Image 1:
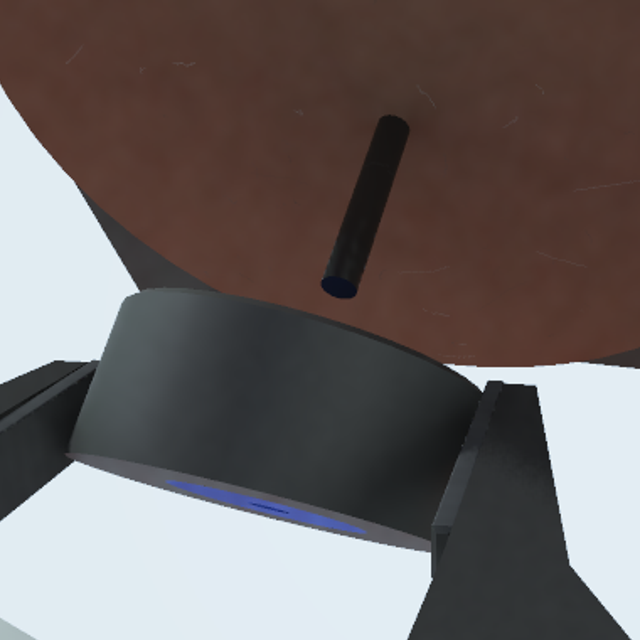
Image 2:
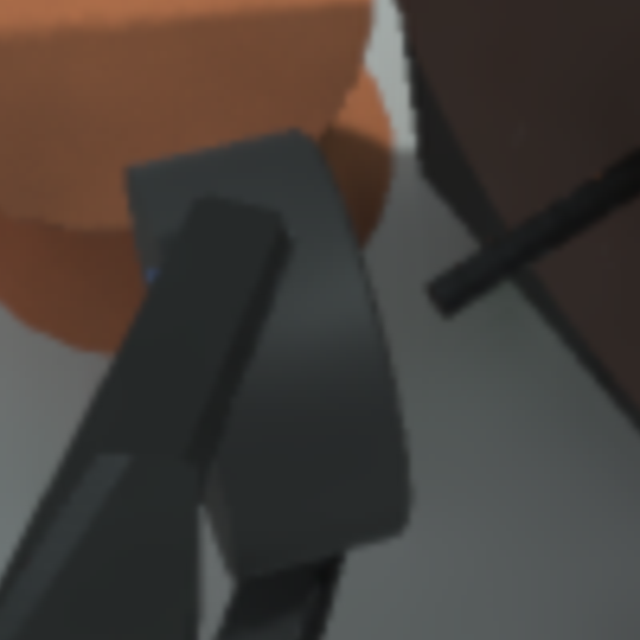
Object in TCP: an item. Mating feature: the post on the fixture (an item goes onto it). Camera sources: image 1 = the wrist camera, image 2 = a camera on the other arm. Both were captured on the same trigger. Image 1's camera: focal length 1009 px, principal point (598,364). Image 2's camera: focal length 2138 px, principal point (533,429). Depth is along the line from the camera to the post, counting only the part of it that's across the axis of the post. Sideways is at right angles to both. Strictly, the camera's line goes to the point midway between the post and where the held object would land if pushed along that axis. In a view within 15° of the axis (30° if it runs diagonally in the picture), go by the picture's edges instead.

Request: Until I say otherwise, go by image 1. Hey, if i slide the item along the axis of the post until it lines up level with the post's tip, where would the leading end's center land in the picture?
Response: (336,296)

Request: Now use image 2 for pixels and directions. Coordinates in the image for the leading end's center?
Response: (351,332)

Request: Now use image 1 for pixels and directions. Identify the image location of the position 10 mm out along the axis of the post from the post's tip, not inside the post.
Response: (316,353)

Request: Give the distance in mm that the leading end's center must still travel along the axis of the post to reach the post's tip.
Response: 9.5 mm

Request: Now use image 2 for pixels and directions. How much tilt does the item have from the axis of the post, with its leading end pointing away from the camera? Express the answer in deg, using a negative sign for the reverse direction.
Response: -3

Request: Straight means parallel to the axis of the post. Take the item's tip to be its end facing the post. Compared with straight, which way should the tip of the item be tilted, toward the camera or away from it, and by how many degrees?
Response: Away from the camera, 3°

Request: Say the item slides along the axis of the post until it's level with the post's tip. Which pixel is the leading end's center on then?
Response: (425,285)

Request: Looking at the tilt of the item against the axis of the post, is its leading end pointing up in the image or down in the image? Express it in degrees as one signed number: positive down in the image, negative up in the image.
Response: 18

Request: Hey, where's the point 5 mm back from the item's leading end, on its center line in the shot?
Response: (305,344)

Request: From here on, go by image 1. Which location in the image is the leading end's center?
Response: (315,359)

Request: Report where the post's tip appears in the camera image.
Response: (338,287)

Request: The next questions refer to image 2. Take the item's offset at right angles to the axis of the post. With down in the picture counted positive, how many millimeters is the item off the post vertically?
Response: -2.1 mm

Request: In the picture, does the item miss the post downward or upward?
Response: It misses upward in the picture.

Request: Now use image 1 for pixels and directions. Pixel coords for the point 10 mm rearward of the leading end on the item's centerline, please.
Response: (290,438)

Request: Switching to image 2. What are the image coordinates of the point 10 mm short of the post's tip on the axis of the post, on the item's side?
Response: (358,351)

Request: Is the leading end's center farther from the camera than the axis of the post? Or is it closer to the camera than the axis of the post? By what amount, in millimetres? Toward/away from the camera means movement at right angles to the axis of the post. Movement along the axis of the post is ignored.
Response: 0.3 mm farther

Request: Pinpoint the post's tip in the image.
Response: (436,301)
